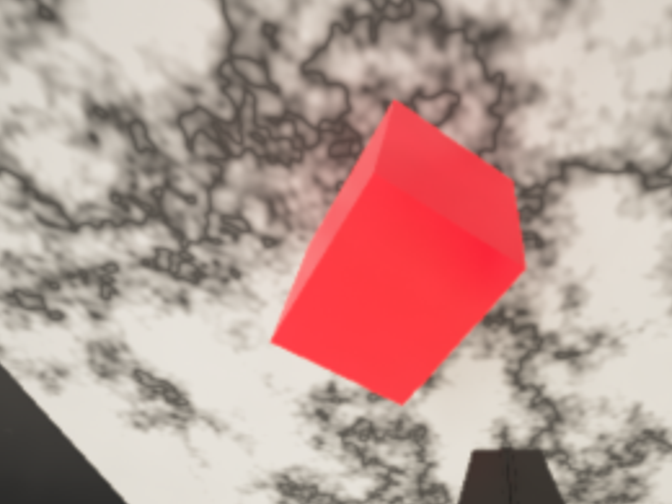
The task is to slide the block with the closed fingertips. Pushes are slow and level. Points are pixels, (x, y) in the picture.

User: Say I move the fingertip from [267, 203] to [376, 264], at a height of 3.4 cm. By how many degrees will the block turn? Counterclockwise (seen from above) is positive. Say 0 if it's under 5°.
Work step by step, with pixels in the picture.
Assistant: In the picture, it goes mostly right.
The center of mass is at [398, 256]. Projected to the push's height, it's at [395, 274].
The push's line passes through the center of mass.
Pushing right, through the center of mass, slides it with almost no turn.
Answer: 0
